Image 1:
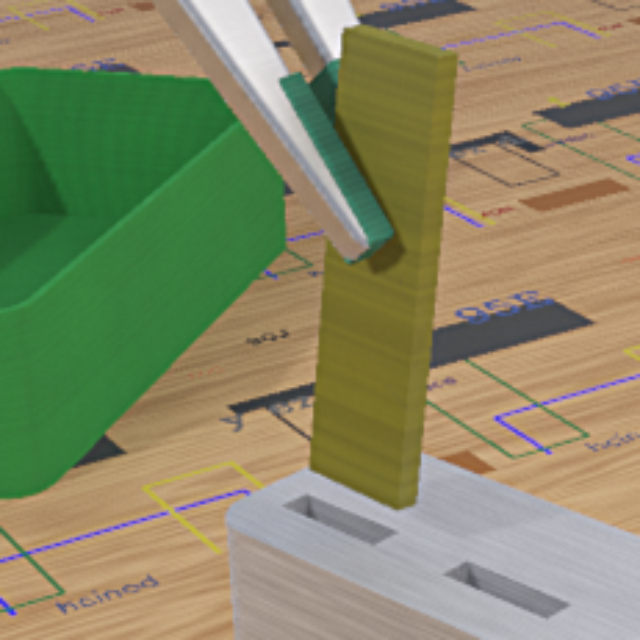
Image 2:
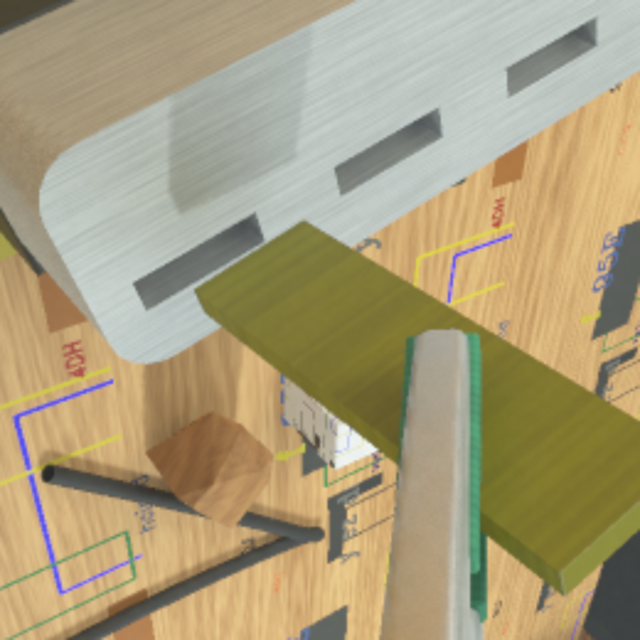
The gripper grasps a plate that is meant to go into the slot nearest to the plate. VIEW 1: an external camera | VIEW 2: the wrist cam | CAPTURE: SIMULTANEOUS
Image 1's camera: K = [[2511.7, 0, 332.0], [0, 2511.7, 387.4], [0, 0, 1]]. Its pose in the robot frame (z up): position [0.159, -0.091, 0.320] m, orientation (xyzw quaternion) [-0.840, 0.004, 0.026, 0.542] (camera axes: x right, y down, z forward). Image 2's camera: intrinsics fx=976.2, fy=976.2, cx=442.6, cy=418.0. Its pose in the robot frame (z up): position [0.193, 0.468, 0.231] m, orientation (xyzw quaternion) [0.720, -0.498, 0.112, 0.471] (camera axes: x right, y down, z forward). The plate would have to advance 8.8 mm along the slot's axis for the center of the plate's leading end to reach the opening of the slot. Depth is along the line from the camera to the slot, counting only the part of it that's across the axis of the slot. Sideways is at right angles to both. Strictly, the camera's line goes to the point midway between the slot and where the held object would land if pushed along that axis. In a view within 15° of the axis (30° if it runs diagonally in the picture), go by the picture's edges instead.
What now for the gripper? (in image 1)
Tilt the plate's rear end 6.9° to the left and 2.9° toward the viewer, pivoting on its tip. Move the plate 5 mm to the left and 4 mm away from the viewer. Then slide it straight in.
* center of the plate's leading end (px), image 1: (362, 487)
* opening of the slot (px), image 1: (339, 518)
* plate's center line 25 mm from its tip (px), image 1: (371, 369)
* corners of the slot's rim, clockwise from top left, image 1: (280, 505), (306, 493), (399, 532), (373, 545)
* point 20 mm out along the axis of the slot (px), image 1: (334, 428)
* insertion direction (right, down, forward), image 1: [0.05, 0.91, 0.41]
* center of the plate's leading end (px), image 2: (254, 265)
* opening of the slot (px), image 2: (201, 261)
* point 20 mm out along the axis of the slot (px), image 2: (258, 316)
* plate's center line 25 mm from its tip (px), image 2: (333, 319)
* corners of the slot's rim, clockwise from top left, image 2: (132, 282), (255, 212), (265, 241), (146, 311)
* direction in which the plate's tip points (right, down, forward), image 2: [-0.65, -0.46, 0.61]
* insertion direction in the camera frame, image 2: [-0.63, -0.57, 0.53]
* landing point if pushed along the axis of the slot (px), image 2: (229, 242)
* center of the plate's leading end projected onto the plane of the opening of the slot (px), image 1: (363, 527)
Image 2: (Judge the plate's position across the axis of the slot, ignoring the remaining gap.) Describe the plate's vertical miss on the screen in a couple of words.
Too far up
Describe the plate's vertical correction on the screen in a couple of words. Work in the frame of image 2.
Move it down
